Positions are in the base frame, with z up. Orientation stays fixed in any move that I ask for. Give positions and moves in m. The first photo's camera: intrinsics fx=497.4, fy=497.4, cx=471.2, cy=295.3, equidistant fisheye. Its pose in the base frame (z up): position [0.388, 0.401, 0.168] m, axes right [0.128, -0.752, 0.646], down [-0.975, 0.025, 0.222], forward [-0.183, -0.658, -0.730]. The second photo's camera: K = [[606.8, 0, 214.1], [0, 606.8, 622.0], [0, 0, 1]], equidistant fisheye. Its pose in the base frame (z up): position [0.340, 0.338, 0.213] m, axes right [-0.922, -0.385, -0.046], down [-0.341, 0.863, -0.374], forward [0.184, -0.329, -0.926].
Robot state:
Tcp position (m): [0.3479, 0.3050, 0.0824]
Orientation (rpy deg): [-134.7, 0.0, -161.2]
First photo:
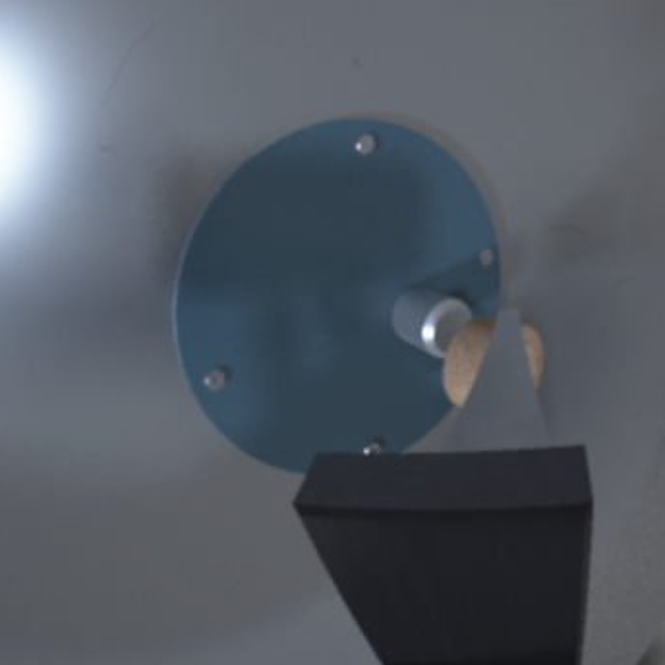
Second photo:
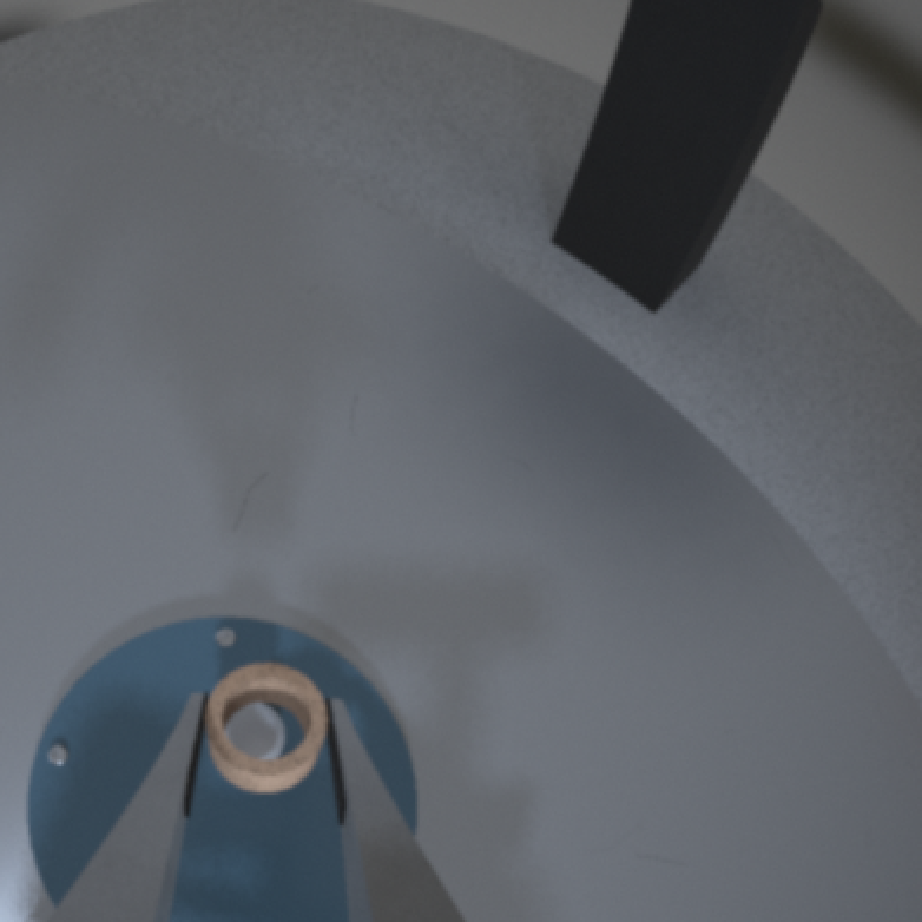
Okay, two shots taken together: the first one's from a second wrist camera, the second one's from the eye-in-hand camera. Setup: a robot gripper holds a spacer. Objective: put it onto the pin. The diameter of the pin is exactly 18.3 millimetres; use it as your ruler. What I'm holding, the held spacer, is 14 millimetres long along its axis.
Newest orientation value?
[-134.7, 0.0, -161.2]
